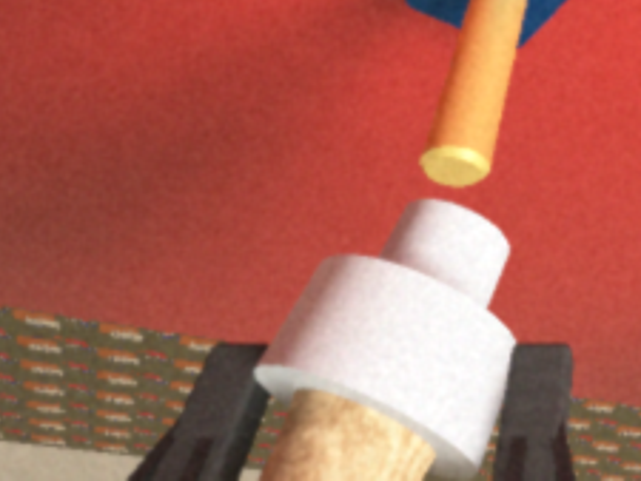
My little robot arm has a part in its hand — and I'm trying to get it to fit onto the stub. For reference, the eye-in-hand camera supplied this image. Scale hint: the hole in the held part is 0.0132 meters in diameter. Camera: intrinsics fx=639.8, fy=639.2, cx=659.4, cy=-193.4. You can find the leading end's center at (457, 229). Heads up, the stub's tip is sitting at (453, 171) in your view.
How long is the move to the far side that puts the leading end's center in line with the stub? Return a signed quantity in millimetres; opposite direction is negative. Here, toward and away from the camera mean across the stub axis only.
-1.8

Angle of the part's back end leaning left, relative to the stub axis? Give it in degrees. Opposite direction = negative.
+13.7

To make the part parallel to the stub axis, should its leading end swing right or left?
Left

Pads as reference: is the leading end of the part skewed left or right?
Right
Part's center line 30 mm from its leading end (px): (342, 472)
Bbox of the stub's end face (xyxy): [424, 156, 481, 186]
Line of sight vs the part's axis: 71.2°
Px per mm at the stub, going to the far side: 2.9
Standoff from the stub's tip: 8.2 mm
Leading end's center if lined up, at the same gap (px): (440, 222)
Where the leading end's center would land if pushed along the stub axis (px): (469, 179)
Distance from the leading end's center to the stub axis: 3.6 mm
